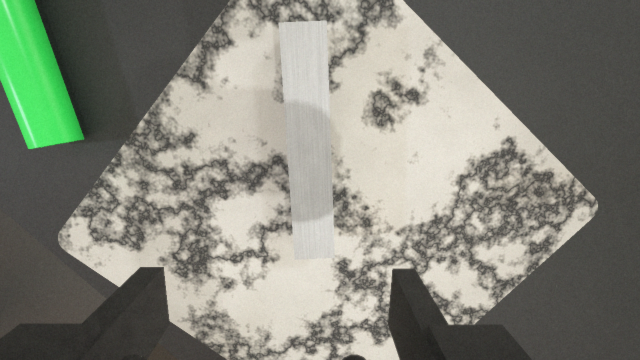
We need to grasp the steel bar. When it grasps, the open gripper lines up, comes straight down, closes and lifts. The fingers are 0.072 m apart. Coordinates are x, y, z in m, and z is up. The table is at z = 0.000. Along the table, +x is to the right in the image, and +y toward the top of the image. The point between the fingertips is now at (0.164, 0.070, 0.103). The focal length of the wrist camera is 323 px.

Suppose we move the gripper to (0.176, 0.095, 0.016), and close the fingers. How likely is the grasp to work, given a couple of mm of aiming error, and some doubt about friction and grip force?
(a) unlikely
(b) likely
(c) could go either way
b

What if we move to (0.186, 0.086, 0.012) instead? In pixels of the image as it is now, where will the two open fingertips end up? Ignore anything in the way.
(270, 179) and (392, 181)
